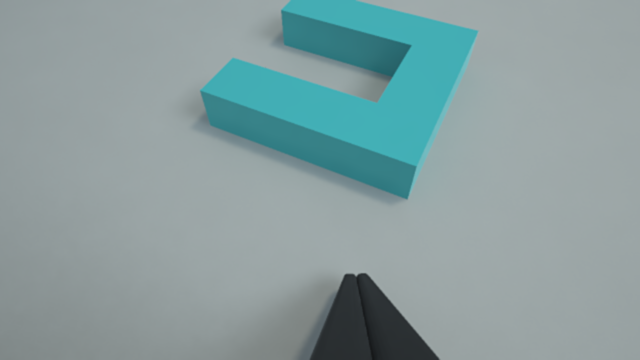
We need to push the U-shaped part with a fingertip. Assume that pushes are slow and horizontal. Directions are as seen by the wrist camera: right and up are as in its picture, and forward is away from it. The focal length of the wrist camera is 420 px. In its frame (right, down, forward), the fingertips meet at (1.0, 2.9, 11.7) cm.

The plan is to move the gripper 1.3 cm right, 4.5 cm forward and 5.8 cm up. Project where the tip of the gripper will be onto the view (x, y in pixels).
(378, 104)

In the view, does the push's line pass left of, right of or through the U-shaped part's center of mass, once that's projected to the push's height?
Right of it

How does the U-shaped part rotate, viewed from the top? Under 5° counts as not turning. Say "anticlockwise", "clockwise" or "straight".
anticlockwise

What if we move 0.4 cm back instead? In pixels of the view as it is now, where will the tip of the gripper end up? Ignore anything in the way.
(357, 288)

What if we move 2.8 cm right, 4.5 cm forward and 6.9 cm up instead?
(418, 75)
